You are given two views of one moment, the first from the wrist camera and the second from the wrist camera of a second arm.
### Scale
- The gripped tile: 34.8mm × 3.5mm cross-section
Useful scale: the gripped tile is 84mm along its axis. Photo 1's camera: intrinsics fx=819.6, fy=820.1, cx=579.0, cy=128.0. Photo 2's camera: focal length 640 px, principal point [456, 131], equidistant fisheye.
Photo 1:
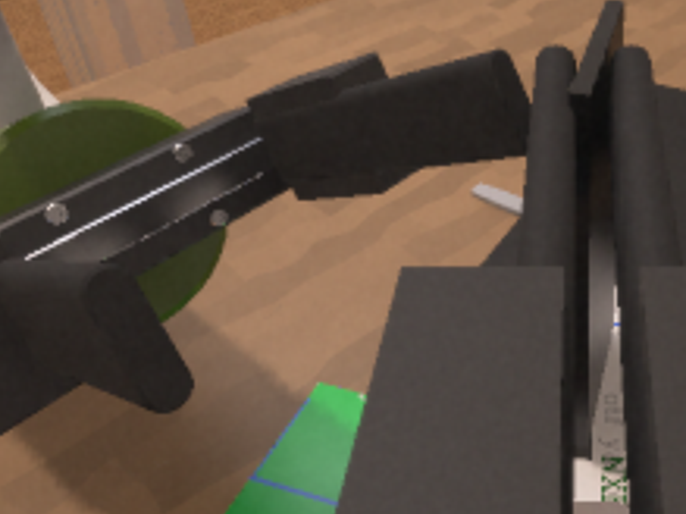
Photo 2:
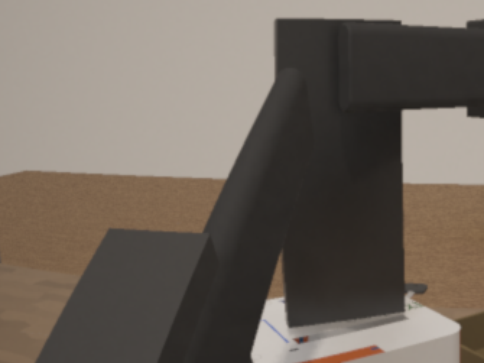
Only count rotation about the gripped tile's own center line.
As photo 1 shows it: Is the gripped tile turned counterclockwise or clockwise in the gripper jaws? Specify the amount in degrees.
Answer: Clockwise, 11.0°

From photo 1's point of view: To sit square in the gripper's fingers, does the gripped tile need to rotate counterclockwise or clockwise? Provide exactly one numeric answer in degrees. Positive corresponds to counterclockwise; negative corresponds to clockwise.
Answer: 11.0
